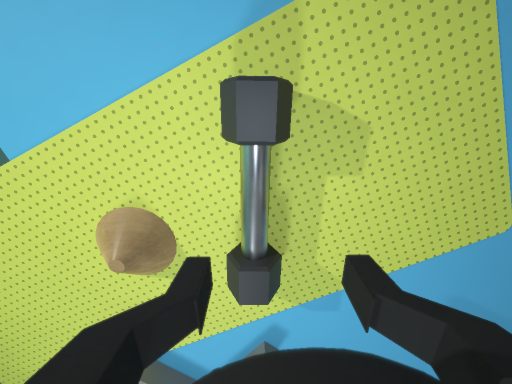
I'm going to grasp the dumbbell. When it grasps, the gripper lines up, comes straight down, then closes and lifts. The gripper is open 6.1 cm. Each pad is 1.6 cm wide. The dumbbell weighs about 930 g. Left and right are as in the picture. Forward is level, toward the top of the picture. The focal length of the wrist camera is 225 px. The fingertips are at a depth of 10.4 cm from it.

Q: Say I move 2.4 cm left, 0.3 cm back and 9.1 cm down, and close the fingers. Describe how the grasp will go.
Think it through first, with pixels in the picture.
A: Open fingertips: [202, 201] and [275, 200]
Their height above the table: 2.0 cm
Way in: clear.
The fingers overlap it by 1.4 cm from their tips.
Width at the pads: 2.4 cm
Once gripped, the pads press on it head-on.
Weight: about 930 g
Center of mass: [254, 202], 0.1 cm horizontally from the middle of where it's gripped
The pads can hold that.
Answer: It's held firmly, and lifts cleanly.

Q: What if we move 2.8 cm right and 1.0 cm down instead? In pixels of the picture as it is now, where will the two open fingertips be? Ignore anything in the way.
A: [271, 257] and [392, 256]

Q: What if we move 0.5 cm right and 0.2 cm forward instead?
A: [221, 267] and [353, 265]
